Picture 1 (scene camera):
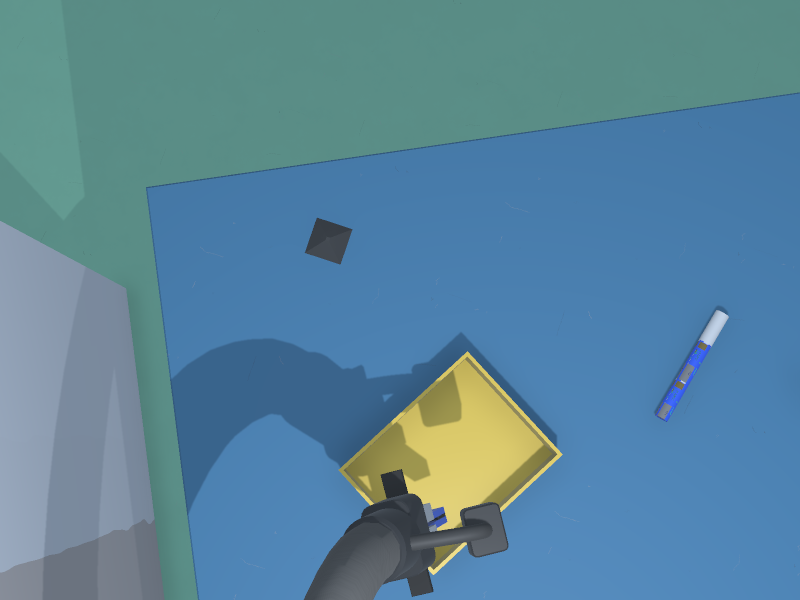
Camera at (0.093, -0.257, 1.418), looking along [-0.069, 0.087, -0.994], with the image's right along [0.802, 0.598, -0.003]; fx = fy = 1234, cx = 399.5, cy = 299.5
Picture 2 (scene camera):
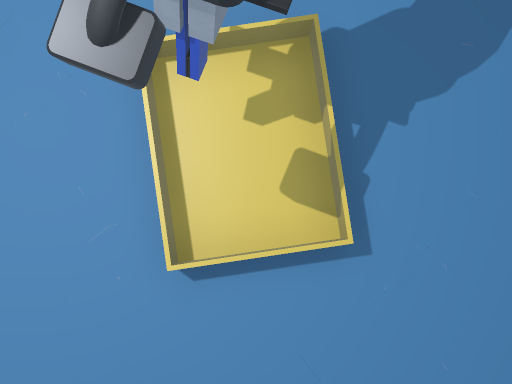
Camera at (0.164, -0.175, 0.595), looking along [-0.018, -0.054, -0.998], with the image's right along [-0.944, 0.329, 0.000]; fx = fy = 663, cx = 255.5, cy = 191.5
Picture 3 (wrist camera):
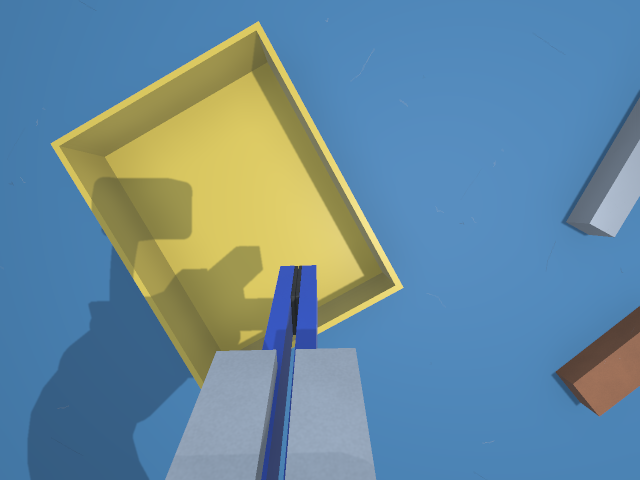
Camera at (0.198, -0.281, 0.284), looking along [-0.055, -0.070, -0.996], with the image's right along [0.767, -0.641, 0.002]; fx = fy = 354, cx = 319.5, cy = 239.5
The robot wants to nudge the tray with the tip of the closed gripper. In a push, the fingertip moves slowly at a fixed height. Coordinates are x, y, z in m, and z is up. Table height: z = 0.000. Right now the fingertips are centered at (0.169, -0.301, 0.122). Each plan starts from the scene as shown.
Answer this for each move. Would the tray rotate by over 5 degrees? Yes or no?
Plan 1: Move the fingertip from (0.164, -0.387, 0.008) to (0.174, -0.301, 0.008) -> Yes
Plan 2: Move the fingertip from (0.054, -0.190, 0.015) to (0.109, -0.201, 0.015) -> Yes
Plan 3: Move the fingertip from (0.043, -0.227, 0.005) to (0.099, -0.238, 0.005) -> No
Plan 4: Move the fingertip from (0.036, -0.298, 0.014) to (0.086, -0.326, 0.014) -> Yes
